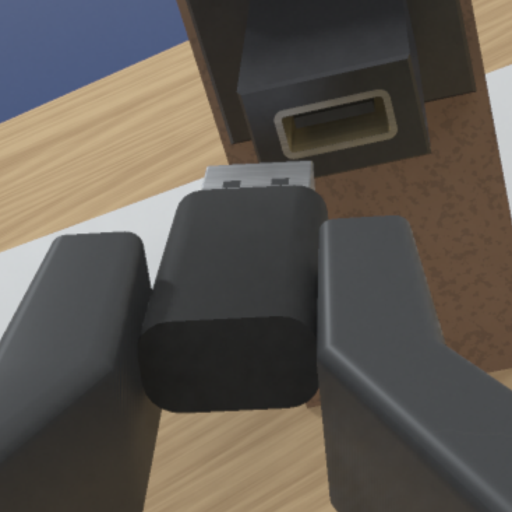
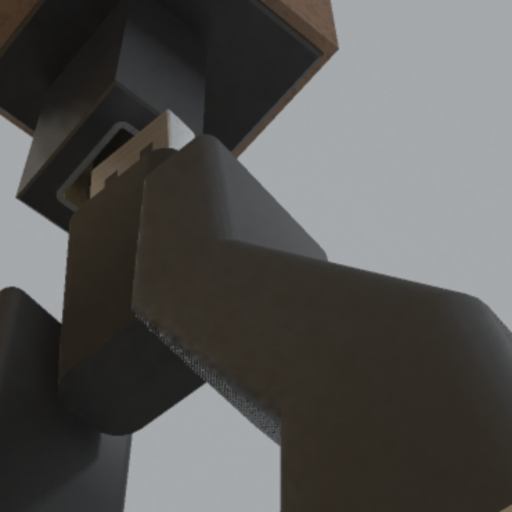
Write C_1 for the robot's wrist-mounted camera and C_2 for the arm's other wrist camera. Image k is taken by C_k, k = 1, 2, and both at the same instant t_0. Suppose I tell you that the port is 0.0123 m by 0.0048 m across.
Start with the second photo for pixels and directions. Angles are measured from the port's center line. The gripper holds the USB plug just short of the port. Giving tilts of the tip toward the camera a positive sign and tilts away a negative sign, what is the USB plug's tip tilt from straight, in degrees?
+1.8°

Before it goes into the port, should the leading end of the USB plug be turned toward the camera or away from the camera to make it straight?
away

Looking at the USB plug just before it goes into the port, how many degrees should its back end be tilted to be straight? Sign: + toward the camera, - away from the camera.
+1.8°

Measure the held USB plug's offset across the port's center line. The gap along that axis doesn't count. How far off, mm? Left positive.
-3.7 mm

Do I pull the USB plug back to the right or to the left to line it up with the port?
left

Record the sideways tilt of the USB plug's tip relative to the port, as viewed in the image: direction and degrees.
Left, 3.9°

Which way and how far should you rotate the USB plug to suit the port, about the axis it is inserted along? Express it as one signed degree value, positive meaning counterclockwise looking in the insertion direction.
+9.6°

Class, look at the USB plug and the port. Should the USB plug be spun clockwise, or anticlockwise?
anticlockwise

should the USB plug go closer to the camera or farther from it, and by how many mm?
farther from the camera, 8.1 mm

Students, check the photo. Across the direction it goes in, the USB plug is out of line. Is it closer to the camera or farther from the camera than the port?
Closer

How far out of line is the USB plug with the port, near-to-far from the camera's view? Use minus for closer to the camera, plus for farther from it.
-8.1 mm
